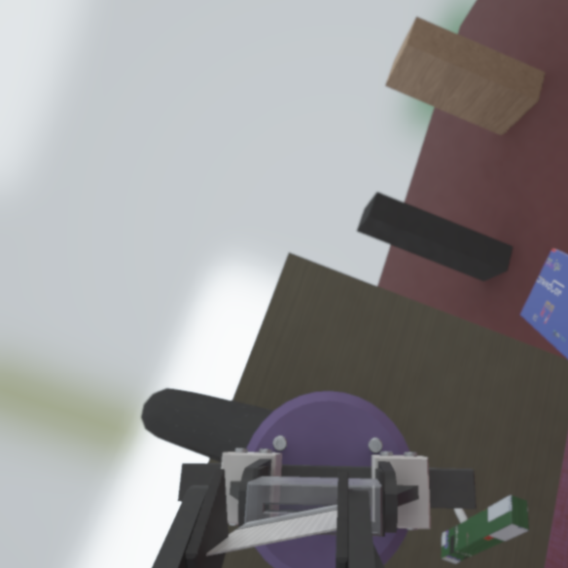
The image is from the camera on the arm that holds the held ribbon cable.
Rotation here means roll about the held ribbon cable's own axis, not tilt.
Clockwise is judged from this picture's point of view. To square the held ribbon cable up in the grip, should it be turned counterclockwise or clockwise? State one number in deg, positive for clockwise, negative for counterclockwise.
12
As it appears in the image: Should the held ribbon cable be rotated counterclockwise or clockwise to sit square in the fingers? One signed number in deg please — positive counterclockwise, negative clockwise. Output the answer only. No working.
-12
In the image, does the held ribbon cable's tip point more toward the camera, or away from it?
away
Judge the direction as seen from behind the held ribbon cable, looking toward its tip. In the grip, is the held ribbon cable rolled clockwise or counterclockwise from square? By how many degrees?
counterclockwise, 12°
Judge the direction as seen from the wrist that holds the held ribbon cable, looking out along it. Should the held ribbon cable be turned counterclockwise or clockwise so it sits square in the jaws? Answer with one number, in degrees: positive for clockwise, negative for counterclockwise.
12
